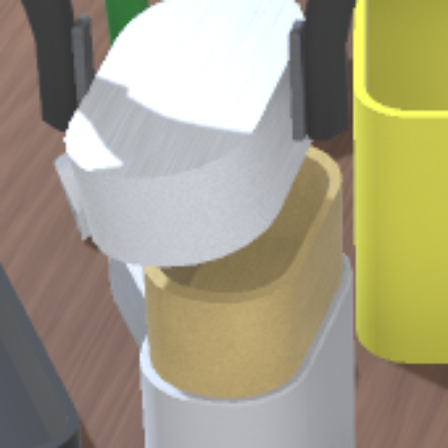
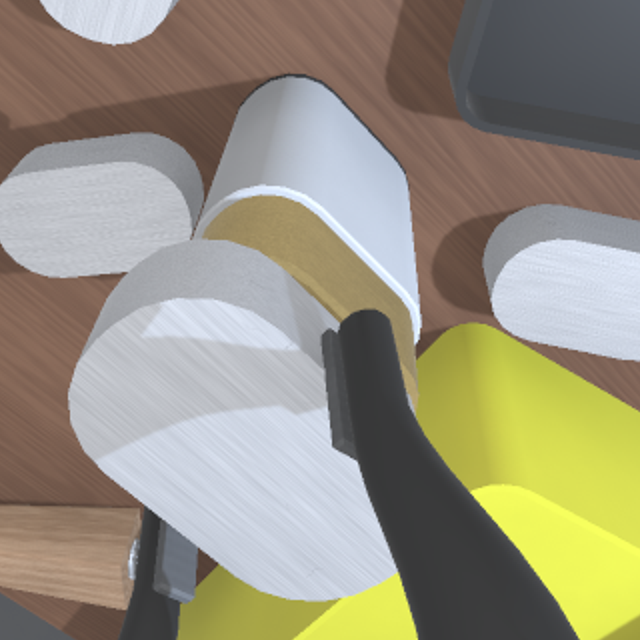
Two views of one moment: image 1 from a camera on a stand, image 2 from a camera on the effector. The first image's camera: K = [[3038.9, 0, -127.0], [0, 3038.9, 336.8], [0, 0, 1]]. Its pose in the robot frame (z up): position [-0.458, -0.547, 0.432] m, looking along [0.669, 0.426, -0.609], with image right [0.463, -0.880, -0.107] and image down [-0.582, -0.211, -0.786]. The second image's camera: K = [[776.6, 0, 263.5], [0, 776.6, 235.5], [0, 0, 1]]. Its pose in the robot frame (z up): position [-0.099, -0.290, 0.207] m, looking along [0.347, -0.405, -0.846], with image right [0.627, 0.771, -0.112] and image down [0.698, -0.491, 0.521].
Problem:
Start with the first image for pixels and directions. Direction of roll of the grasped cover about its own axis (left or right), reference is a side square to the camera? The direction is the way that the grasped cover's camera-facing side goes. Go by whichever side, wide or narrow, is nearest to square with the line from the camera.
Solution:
left
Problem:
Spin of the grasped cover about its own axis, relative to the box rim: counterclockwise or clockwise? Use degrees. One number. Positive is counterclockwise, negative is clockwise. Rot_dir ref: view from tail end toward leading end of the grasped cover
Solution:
0
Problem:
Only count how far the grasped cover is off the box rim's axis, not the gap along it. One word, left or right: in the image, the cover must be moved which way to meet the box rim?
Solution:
right
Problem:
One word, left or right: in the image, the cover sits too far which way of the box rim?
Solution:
left
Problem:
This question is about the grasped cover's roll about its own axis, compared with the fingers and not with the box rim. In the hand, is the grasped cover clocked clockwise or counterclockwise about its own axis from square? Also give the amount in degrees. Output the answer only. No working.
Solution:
clockwise, 7 degrees
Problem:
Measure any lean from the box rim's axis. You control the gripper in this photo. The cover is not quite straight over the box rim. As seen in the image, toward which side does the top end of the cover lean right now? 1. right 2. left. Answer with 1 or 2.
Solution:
2
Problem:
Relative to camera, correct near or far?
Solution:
Far
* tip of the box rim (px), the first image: (243, 218)
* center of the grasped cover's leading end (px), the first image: (208, 167)
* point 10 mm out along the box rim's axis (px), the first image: (241, 175)
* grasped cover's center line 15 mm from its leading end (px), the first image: (191, 100)
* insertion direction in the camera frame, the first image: [0.11, 0.79, 0.61]
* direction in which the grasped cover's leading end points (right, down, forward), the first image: [0.27, 0.77, 0.58]
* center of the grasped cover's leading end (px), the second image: (261, 385)
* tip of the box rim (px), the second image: (300, 359)
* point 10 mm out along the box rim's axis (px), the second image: (296, 395)
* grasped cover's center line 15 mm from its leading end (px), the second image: (258, 442)
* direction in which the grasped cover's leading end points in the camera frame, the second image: [0.03, -0.40, 0.92]
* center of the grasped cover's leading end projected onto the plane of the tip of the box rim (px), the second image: (272, 318)
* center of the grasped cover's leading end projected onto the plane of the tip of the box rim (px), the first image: (211, 248)
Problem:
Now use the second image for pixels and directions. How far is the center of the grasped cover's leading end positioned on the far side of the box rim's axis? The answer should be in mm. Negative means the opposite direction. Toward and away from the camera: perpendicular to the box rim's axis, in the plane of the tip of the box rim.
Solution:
-9.2
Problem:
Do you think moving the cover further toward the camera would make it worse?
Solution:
Yes
